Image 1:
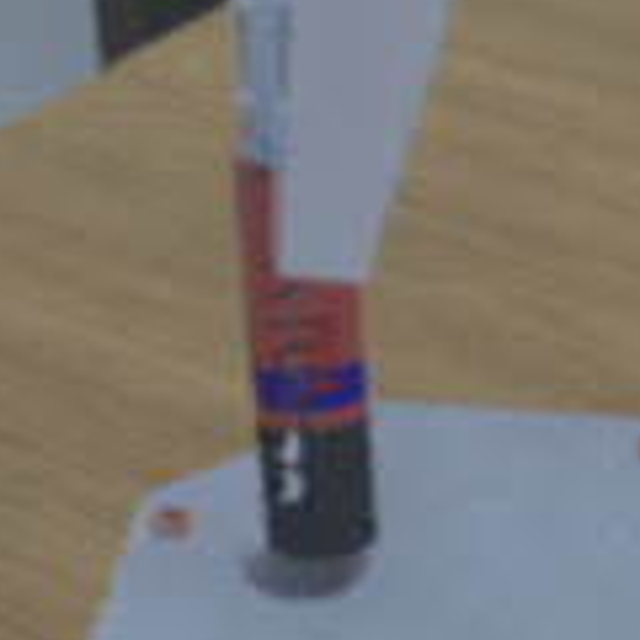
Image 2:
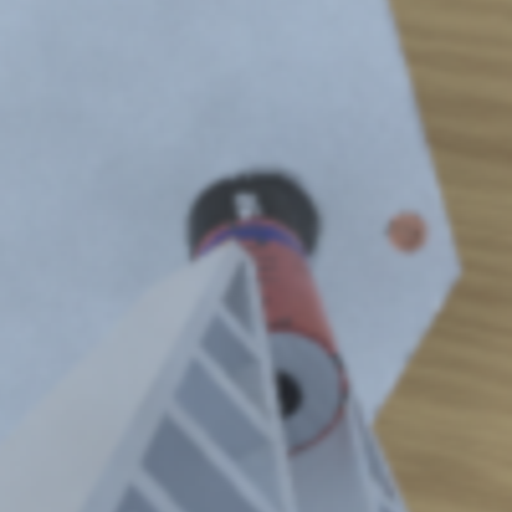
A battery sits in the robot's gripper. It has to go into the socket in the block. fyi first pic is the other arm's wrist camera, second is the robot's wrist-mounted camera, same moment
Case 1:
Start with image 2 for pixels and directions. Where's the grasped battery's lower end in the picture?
(239, 225)

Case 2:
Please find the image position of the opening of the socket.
(265, 227)

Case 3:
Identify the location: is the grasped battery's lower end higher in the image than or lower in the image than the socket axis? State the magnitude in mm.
1.0 mm higher

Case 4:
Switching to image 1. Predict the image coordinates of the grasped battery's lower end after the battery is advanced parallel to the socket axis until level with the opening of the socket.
(323, 570)

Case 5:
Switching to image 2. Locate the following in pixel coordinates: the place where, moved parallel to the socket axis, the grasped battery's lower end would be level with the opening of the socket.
(242, 220)

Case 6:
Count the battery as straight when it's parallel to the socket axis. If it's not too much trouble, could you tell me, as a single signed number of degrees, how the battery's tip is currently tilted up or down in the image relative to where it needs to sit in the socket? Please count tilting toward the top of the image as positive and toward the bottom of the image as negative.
+11°

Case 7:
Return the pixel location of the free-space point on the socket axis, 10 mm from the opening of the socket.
(261, 239)

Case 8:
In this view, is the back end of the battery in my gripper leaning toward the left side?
No

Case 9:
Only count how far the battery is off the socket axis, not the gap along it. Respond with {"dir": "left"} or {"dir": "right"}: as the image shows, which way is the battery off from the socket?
{"dir": "left"}

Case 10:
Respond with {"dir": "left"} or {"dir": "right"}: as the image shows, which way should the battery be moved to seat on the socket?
{"dir": "right"}

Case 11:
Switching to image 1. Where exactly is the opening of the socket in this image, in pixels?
(304, 560)

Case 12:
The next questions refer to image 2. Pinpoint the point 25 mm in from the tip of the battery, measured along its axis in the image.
(255, 297)

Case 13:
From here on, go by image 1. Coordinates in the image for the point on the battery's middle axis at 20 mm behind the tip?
(310, 391)

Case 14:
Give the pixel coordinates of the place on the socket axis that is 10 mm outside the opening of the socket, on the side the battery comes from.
(302, 497)

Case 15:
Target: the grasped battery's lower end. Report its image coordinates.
(322, 540)
